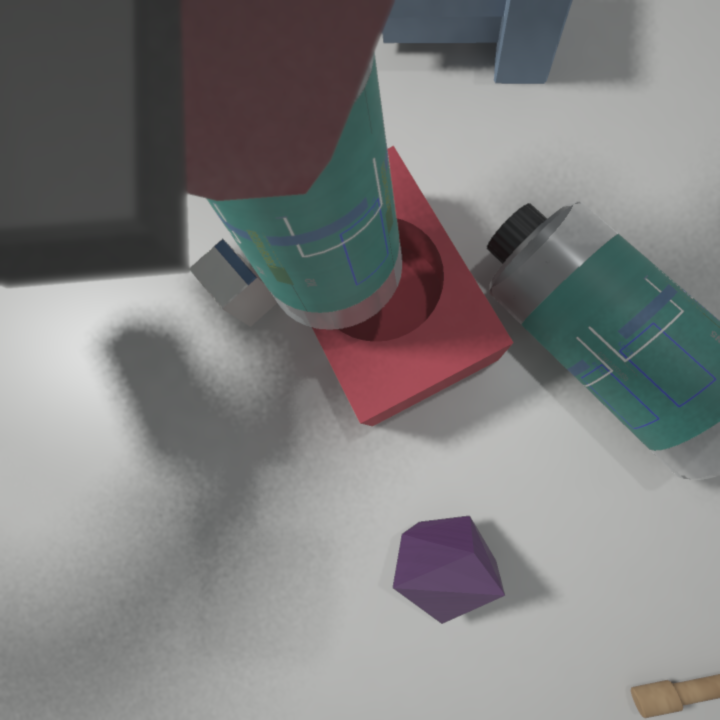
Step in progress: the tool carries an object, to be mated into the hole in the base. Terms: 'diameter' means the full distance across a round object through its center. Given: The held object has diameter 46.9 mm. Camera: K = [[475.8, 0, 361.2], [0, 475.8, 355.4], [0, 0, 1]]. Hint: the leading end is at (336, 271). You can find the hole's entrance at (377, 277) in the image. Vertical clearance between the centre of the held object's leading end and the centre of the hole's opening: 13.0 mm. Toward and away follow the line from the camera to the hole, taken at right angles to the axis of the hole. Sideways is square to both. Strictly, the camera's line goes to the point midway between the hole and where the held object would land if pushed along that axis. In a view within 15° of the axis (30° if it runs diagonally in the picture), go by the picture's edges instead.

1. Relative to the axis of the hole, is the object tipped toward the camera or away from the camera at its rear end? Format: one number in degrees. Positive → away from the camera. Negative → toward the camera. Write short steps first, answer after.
Leading end at (336, 271)
30 mm back along its center line: (316, 218)
If it were straight, that would be at (316, 235)
The difference has a component of 16.3 px away from the camera
At about 3.11 px/mm, that's 16.3 / 3.11 = 5.2 mm
Its rear end leans asin(5.2 / 30) = 10° that way, so its leading end points toward the camera
Answer: 10
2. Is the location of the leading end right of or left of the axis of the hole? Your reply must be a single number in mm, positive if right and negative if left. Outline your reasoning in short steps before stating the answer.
Leading end at (336, 271), hole at (377, 277)
Gap along the axis ≈ 13.0 mm
Pushed straight in, it lands at (343, 283)
Its miss has a component of 33.9 px left
Scale that way ≈ 2.64 px/mm
Offset = 33.9 / 2.64 = 12.8 mm
Answer: -12.8
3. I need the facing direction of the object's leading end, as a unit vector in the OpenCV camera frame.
[0.15, 0.35, 0.92]
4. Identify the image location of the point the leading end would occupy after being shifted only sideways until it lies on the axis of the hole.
(373, 265)
